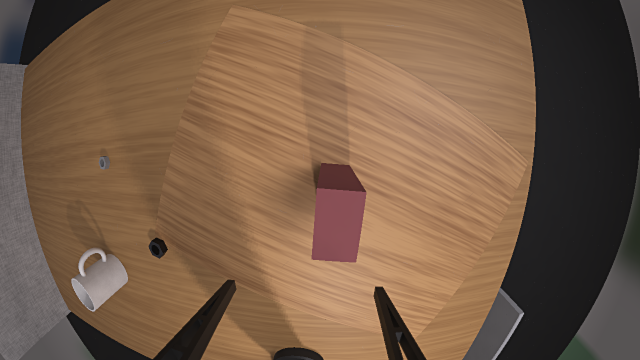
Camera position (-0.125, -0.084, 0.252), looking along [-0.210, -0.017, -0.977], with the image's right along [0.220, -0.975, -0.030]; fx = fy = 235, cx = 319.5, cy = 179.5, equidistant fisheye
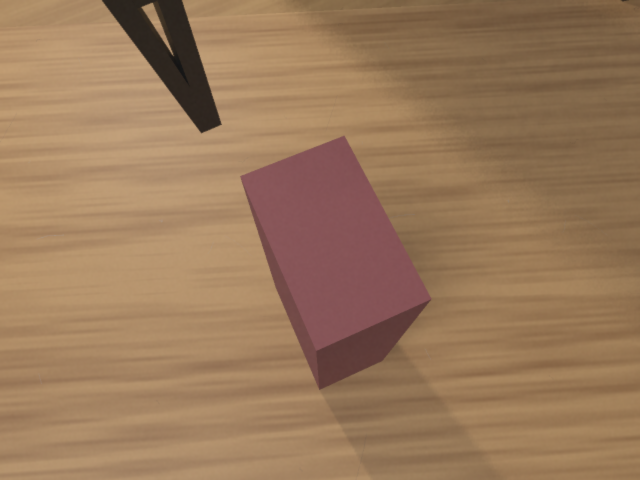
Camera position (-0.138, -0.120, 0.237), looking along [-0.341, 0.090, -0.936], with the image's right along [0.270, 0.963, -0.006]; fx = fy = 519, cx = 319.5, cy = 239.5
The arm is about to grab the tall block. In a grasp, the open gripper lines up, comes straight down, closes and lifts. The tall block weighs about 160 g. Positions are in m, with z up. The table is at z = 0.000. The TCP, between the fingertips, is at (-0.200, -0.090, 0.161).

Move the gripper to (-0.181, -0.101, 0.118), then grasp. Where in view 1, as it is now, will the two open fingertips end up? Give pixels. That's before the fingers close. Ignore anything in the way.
(278, 225) and (387, 226)

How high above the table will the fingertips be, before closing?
0.118 m

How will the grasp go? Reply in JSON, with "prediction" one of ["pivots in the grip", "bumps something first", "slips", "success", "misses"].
{"prediction": "misses"}

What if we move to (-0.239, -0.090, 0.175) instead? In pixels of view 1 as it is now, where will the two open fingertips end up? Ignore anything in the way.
(227, 346) and (353, 357)

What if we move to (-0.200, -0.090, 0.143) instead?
(246, 265) and (368, 270)
